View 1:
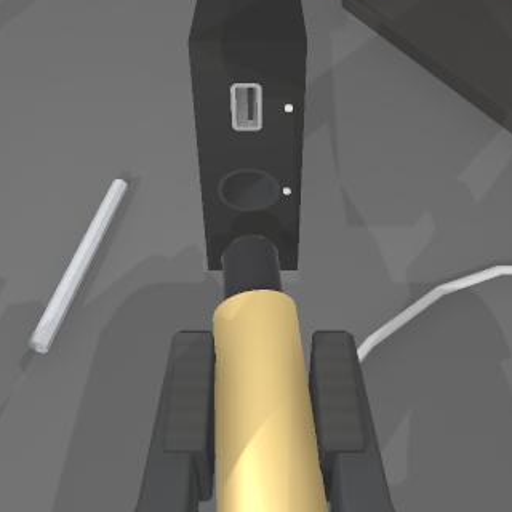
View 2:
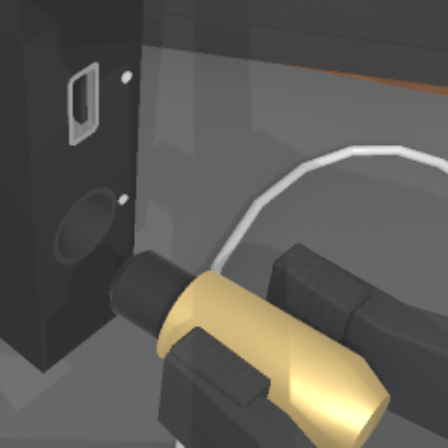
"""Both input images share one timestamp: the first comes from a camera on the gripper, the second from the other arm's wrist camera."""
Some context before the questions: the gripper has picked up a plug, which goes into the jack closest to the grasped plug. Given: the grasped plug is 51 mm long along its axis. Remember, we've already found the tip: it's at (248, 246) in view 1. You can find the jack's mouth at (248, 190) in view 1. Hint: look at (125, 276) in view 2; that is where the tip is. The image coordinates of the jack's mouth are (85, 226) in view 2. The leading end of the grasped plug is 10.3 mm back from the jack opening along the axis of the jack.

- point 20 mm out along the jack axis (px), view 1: (247, 274)
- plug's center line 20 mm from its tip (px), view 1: (257, 348)
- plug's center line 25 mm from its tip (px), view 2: (239, 345)
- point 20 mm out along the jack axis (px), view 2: (165, 283)
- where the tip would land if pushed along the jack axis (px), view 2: (85, 247)
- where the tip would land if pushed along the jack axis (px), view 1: (249, 206)
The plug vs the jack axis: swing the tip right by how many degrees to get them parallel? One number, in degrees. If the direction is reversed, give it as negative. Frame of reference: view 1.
6
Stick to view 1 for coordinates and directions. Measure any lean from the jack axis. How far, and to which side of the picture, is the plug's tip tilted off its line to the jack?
6° to the left
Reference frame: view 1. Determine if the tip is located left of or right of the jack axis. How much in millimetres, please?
0.3 mm right
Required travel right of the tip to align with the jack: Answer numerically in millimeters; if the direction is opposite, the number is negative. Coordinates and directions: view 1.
-0.3
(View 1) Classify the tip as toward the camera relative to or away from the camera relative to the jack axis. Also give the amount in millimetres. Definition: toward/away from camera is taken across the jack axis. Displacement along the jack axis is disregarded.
6.0 mm away
